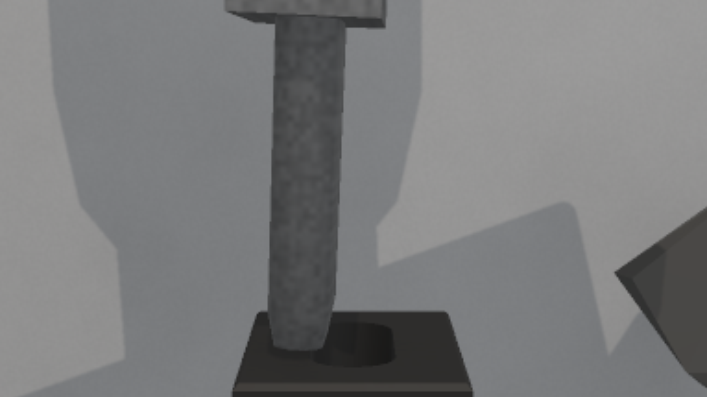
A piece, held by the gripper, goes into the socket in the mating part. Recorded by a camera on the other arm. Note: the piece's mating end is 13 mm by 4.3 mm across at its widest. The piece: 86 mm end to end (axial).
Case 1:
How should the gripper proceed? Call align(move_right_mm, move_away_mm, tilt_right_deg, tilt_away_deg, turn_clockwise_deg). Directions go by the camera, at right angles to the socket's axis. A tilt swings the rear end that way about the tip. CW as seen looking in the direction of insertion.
align(3.7, 0.4, -3, -2, -2)
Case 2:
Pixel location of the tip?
(301, 337)
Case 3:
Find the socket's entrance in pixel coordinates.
(352, 343)
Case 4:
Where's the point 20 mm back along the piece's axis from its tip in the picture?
(311, 48)
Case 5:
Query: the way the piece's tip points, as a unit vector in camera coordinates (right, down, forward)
[-0.04, 0.95, 0.31]
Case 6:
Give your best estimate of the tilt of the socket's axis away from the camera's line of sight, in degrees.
77.2°
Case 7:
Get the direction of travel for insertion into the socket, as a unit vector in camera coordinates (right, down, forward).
[0.00, 0.94, 0.35]
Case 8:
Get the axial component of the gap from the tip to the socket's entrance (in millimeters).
0.6 mm
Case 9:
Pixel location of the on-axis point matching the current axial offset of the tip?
(352, 335)
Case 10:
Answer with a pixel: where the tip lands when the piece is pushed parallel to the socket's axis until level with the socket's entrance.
(301, 344)
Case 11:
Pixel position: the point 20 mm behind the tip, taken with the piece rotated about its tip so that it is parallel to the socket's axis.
(298, 48)
